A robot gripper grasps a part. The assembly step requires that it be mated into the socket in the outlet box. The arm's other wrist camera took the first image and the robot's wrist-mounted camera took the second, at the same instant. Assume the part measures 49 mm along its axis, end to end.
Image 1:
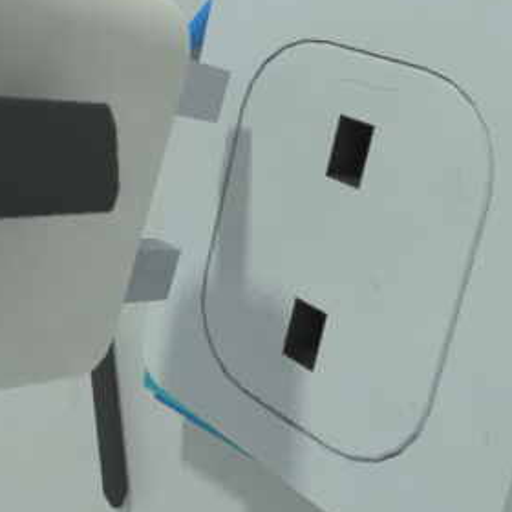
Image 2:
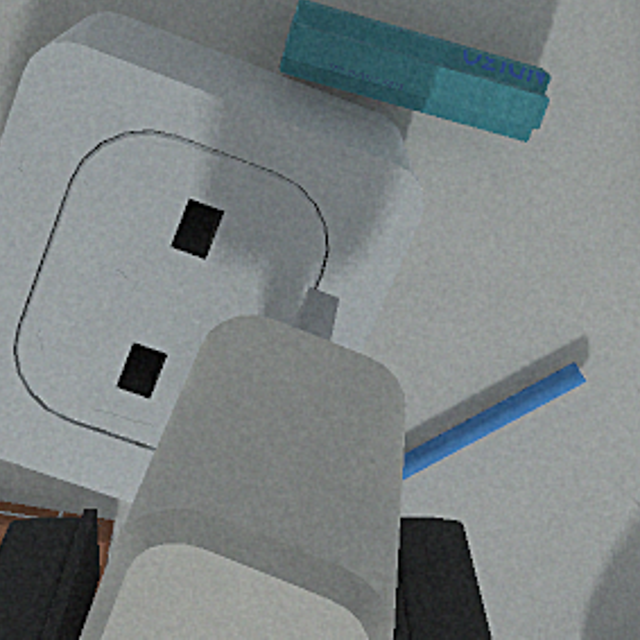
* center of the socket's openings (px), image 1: (326, 244)
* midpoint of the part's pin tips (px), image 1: (189, 182)
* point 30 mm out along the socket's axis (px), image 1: (108, 272)
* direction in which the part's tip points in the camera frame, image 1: [0.54, 0.09, 0.84]
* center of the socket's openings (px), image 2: (169, 301)
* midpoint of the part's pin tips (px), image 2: (287, 379)
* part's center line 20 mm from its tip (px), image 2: (259, 486)
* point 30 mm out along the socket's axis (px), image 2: (130, 430)
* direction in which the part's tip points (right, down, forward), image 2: [0.14, -0.30, 0.94]
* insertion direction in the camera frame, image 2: [0.00, -0.23, 0.97]
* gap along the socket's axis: 5.9 mm
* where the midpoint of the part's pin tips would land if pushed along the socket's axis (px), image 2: (287, 356)
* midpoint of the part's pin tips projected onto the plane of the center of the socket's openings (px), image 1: (224, 181)
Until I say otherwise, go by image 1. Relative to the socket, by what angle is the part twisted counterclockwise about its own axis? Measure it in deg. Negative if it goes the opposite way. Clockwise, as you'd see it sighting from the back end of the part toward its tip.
1
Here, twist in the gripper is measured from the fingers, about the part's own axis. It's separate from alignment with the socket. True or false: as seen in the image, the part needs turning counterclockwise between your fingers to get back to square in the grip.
True
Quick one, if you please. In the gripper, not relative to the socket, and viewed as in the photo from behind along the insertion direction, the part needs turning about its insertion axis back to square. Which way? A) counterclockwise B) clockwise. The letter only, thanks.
A
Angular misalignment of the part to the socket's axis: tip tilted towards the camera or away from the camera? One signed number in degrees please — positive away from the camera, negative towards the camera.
8
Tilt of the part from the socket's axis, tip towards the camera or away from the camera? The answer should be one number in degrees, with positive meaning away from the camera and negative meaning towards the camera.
8
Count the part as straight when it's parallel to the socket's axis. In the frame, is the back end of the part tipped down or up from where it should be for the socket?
up
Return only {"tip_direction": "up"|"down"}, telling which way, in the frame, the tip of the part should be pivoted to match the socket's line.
{"tip_direction": "up"}
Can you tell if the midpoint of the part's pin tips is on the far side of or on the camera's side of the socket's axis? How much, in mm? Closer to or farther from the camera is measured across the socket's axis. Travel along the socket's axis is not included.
15.7 mm to the far side
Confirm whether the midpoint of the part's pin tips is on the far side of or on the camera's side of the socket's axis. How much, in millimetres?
15.7 mm to the far side
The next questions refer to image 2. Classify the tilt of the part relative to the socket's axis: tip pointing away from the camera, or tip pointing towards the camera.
towards
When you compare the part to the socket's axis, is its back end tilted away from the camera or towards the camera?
away
